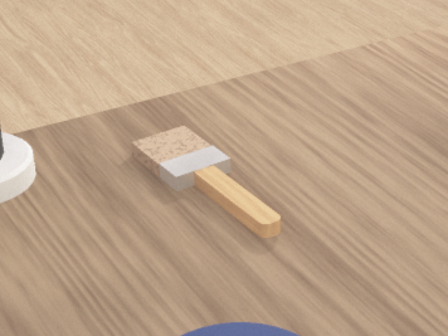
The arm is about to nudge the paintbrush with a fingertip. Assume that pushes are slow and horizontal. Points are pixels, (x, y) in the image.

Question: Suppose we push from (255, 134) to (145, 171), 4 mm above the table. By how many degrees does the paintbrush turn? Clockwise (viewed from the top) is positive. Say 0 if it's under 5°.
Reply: -38
